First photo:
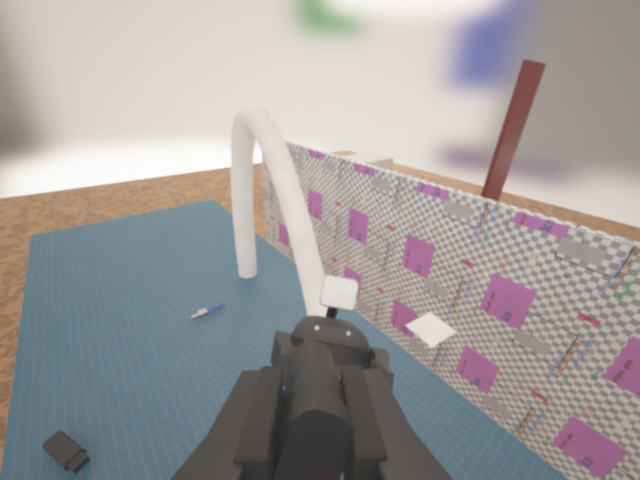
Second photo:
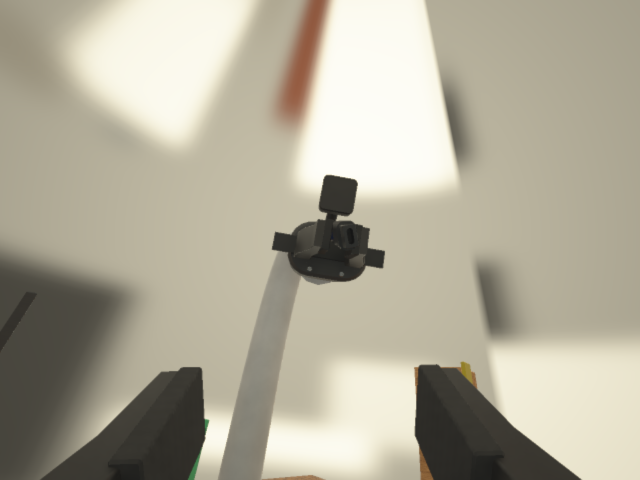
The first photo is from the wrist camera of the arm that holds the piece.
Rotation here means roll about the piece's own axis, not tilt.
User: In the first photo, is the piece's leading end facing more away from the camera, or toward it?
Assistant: Away
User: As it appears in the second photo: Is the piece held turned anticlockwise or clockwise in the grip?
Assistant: Anticlockwise
